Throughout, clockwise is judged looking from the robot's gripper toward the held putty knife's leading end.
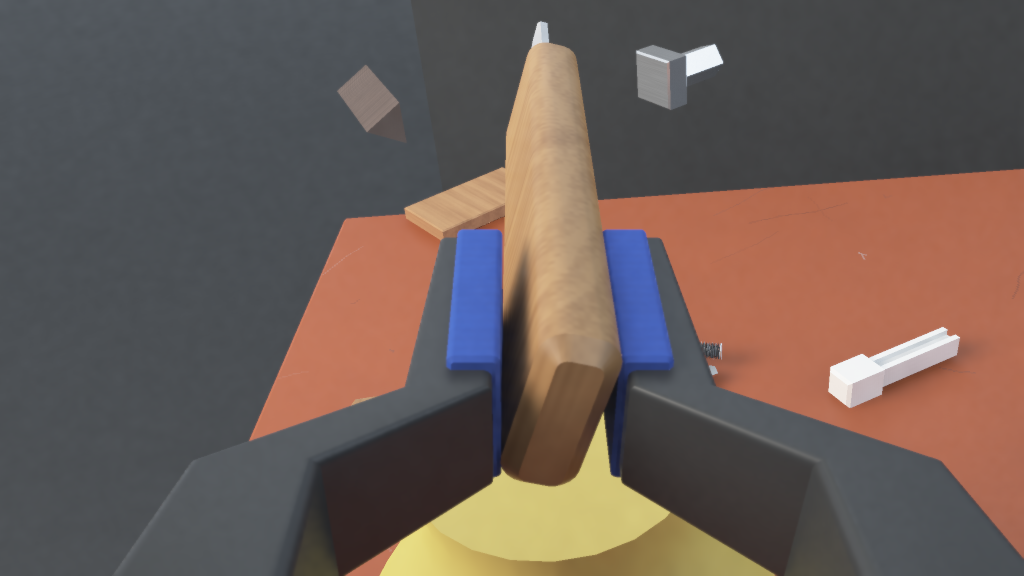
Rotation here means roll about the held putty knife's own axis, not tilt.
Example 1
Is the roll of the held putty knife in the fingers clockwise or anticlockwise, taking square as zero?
clockwise
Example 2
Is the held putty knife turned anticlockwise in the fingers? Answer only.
no
